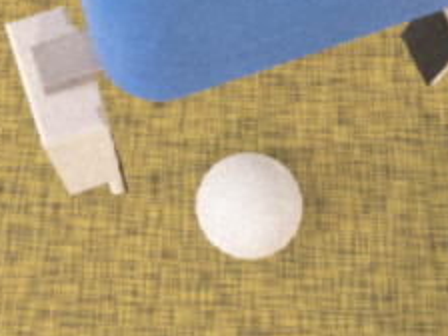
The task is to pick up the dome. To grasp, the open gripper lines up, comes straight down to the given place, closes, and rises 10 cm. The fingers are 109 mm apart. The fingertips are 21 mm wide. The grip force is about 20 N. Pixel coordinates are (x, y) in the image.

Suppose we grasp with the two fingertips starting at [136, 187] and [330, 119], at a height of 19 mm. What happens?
It slips out as the fingers close.
